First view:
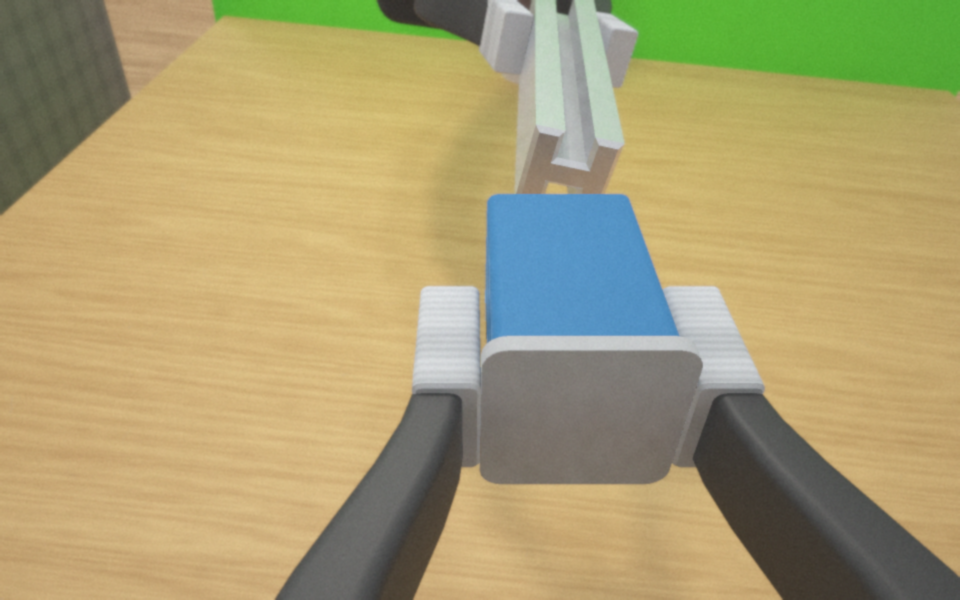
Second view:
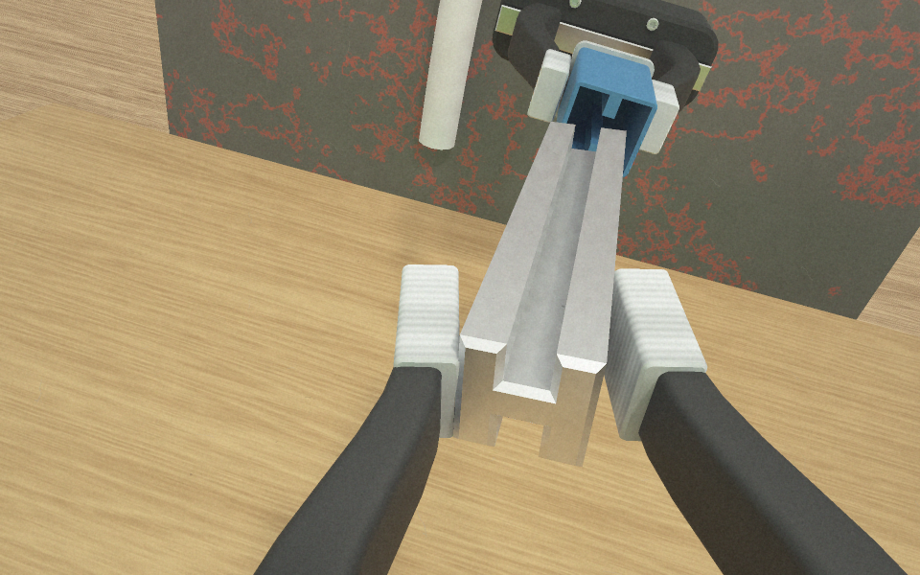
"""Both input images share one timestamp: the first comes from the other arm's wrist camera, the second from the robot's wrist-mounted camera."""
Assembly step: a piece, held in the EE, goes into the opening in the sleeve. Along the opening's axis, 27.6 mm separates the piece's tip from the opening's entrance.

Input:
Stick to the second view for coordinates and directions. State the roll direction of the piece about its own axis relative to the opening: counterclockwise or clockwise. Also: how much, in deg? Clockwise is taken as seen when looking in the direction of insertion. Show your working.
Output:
Across its tip, its midline runs from [550, 156] to [615, 164]
Matched to the opening, that would run from [551, 150] to [613, 170]
So it's rolled about 11° counterclockwise
Answer: 11° counterclockwise
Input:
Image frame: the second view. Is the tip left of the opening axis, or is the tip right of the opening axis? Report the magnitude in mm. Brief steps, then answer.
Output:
Tip at [582, 160], opening at [602, 131]
Gap along the axis ≈ 27.6 mm
Pushed straight in, it lands at [584, 123]
Its miss has a component of 17.8 px left
Scale that way ≈ 3.42 px/mm
Offset = 17.8 / 3.42 = 5.2 mm
Answer: 5.2 mm left
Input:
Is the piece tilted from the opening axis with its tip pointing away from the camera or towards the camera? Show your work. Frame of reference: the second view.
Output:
Tip at [582, 160]
50 mm back along its center line: [561, 247]
If it were straight, that would be at [575, 260]
The difference has a component of 12.3 px towards the camera
At about 4.3 px/mm, that's 12.3 / 4.3 = 2.9 mm
Its tail end leans asin(2.9 / 50) = 3° that way, so its tip points away from the camera
Answer: Away
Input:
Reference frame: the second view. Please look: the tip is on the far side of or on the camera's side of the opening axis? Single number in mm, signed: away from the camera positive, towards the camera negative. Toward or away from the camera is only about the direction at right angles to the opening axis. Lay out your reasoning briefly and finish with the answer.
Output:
The second view: tip at [582, 160], opening at [602, 131]
The first view: tip at [567, 175], opening at [553, 251]
Let g be the gap along the axis, d the offset away from the second view's camera, and s the offset to the right in the second view
s ≈ -5.2 mm
In the second view it looks 7.2 mm out along the axis: 0.35 g + 0.94 d + 0.03 s = 7.2
In the first view it looks 15.7 mm out along the axis: 0.58 g - 0.69 d + 0.42 s = 15.7
Solving: g = 27.8 mm, d = -2.5 mm
Answer: -2.5
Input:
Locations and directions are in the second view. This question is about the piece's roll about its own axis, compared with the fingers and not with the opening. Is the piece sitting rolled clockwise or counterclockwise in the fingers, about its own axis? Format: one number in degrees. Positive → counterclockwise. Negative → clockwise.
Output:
-1
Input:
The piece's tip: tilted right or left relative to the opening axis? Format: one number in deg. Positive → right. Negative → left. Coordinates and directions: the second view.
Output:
3
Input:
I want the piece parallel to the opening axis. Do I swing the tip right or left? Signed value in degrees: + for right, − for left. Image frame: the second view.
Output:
-3
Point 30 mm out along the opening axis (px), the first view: [539, 173]
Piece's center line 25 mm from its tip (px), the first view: [563, 123]
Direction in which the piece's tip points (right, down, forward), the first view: [-0.07, 0.66, -0.74]
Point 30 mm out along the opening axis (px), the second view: [602, 173]
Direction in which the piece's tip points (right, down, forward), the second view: [0.26, -0.52, 0.82]
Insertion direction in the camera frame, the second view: [0.20, -0.57, 0.80]
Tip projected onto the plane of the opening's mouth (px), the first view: [584, 248]
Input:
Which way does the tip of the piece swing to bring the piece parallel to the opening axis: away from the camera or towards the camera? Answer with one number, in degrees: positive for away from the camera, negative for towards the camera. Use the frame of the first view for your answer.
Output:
-1
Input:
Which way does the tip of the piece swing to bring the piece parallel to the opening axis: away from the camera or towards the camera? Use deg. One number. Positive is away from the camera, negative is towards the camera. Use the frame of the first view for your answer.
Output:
-1
